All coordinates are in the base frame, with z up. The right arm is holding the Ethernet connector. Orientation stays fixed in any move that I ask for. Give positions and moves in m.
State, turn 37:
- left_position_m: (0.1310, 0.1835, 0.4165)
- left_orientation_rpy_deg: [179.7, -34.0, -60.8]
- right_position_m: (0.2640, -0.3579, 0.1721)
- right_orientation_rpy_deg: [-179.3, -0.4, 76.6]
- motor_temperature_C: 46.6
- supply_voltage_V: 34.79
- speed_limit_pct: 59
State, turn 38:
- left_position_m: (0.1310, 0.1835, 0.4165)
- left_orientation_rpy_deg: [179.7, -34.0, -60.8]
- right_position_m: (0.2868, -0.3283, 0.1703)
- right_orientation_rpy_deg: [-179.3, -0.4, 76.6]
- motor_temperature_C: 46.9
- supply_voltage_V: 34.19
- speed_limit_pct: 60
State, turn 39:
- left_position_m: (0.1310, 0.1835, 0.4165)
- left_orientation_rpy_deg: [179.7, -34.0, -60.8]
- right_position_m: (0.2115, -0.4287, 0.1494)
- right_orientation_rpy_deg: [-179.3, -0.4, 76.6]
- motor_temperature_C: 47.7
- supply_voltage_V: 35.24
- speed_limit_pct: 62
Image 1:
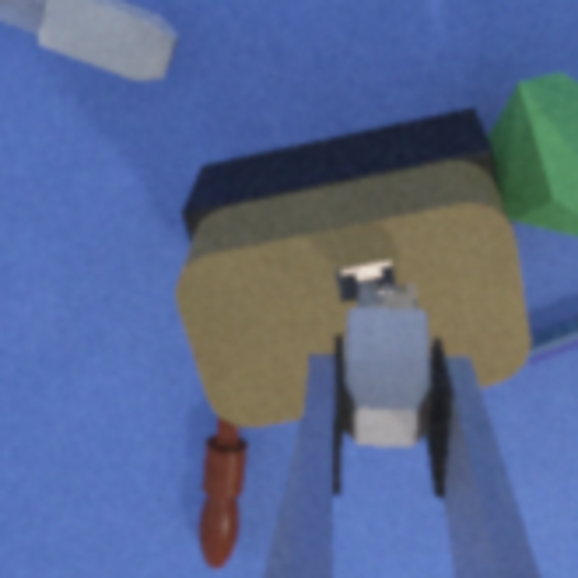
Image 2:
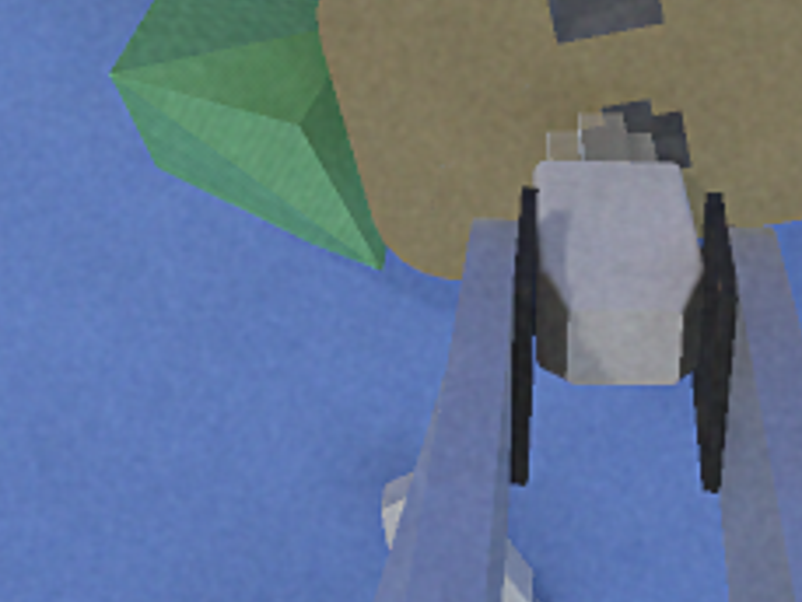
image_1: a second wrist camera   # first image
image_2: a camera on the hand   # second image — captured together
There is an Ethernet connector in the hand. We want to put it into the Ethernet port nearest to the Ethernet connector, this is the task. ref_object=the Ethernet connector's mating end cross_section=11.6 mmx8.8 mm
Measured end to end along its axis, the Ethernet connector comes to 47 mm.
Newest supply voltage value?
35.24 V
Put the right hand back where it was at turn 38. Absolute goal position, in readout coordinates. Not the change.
(0.2868, -0.3283, 0.1703)
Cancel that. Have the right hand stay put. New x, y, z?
(0.2115, -0.4287, 0.1494)
